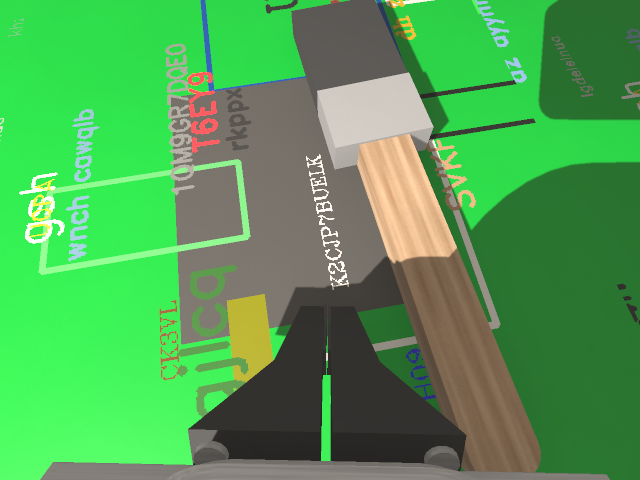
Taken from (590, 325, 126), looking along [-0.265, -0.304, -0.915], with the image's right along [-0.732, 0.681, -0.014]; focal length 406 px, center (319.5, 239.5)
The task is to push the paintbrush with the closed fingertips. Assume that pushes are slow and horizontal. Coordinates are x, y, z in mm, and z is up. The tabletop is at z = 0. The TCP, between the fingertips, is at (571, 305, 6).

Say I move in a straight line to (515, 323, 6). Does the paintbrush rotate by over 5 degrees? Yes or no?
Yes

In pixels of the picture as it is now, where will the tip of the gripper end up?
(492, 238)

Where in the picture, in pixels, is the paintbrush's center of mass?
(385, 158)
